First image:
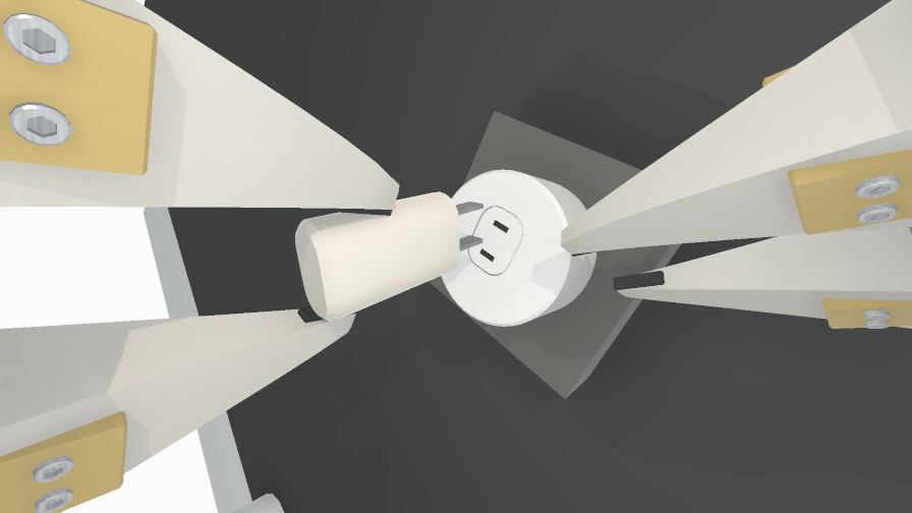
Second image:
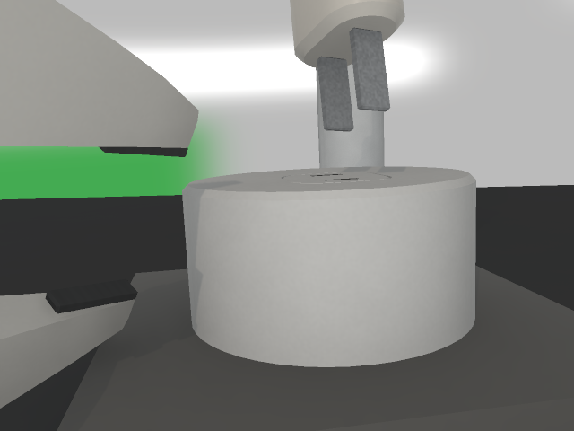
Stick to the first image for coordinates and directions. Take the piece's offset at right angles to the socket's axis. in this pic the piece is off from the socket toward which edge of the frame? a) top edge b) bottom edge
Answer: a

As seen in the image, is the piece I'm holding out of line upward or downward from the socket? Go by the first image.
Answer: upward

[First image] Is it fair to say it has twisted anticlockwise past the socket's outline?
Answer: Yes

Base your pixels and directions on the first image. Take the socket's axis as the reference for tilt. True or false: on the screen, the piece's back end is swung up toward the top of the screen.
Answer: False

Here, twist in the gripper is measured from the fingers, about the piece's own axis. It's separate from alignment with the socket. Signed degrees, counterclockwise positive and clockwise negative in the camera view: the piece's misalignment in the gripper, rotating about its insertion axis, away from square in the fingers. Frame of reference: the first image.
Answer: 17°

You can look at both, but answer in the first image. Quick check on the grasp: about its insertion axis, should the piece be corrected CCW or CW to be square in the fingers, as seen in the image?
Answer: CW

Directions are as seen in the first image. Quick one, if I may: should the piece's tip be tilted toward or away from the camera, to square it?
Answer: Away

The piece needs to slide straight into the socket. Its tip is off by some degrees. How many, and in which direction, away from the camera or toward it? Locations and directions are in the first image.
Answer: 7 degrees, toward the camera.
